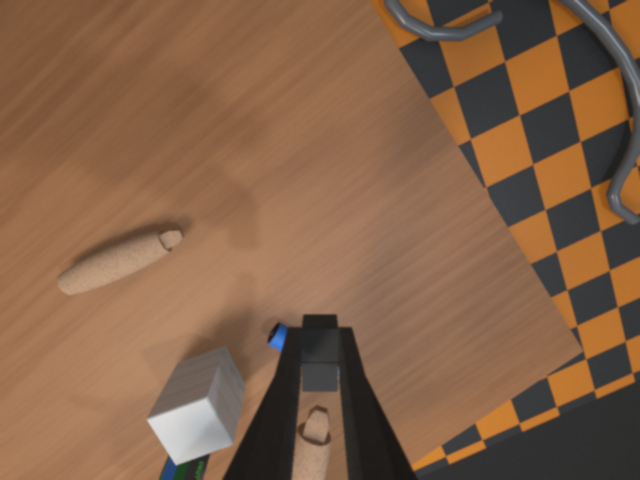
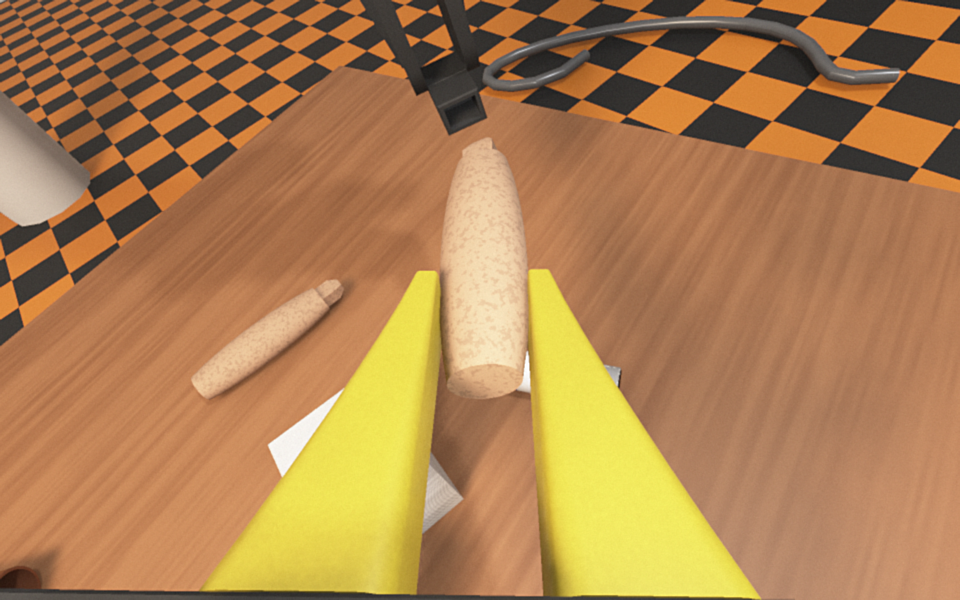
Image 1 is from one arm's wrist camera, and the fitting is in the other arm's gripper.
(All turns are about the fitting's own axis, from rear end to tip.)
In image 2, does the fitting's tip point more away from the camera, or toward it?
away

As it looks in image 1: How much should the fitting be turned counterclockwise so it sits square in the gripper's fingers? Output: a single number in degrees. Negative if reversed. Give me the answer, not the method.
23

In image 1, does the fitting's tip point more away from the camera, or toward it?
toward
